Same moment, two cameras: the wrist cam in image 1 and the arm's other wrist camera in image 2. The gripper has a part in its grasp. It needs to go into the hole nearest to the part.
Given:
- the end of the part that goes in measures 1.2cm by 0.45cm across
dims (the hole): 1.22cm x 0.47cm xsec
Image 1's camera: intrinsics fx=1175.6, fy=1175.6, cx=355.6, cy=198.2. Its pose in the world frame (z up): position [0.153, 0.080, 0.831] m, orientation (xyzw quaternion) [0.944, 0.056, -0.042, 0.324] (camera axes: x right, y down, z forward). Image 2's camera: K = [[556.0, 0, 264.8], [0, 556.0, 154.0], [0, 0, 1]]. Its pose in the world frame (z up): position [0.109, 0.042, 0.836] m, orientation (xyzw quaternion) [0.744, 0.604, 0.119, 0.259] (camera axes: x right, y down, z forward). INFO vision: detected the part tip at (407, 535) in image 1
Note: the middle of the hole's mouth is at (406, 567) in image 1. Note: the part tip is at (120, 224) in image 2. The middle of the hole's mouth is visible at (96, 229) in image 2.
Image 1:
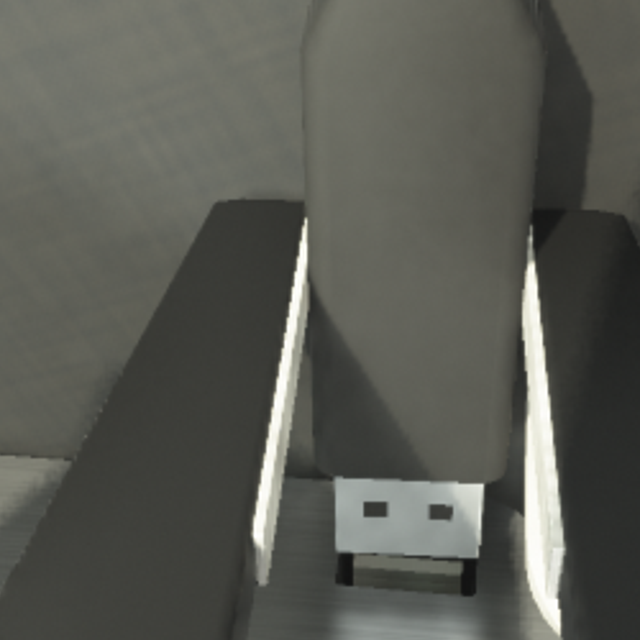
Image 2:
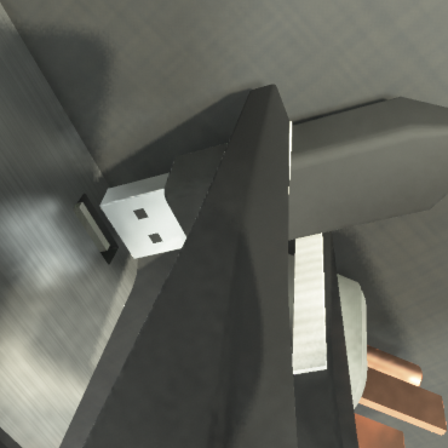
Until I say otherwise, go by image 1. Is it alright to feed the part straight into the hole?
No. Tilt the part's tail end 3° toward the camera, pivoting on its tip. Twist it 3° clockwise, as seen from its tail end. Then push it straight in.
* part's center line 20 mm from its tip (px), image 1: (413, 360)
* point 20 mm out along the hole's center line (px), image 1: (407, 412)
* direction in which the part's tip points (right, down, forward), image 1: [0.00, 0.83, 0.56]
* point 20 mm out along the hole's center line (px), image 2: (205, 205)
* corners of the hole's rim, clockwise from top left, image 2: (84, 191), (119, 247), (109, 266), (72, 209)
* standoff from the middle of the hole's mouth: 4.5 mm
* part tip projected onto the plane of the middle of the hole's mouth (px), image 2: (97, 229)
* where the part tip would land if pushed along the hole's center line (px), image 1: (407, 567)
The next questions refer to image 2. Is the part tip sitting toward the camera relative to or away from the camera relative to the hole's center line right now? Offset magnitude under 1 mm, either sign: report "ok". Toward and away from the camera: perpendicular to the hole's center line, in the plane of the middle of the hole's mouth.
ok
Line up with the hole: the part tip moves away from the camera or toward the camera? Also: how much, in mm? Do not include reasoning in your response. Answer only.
0.0 mm
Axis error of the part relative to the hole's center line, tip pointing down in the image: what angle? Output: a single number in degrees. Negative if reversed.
1
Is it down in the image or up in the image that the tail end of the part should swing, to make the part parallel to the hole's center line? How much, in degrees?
1° down
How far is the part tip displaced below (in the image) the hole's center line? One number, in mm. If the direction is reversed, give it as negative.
0.0
